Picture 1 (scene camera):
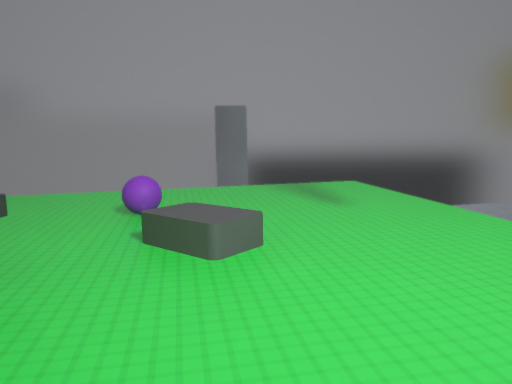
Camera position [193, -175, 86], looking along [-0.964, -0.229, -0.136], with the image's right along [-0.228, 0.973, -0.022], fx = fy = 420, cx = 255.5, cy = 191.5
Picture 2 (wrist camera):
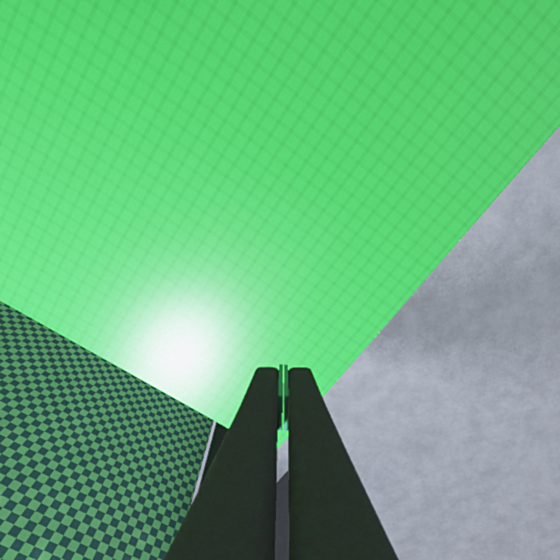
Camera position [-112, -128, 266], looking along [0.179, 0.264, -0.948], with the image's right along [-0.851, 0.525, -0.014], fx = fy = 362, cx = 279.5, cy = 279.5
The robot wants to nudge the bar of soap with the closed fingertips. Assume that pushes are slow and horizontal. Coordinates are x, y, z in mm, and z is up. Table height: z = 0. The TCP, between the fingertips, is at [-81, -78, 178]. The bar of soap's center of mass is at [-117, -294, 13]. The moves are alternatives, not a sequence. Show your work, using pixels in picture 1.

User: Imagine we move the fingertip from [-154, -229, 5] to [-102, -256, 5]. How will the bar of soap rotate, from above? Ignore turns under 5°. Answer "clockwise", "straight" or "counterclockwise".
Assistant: Center of mass: [201, 227]
Path: [289, 229] to [243, 244]
Looking along the push, its line passes 41 mm left of the center of mass.
Pushing on the left turns it clockwise.
Answer: clockwise

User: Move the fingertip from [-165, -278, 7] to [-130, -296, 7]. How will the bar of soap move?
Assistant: Center of mass: [201, 227]
Path: [236, 223] to [205, 231]
Looking along the push, its line passes 7 mm right of the center of mass.
Pushing on the right turns it counterclockwise.
Answer: It slides, and turns counterclockwise by about 5° (seen from above).

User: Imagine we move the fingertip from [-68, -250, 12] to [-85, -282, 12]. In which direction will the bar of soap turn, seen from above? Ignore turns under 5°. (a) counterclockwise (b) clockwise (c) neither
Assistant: Center of mass: [201, 227]
Path: [238, 247] to [201, 239]
Looking along the push, its line passes 23 mm left of the center of mass.
Pushing on the left turns it clockwise.
Answer: b
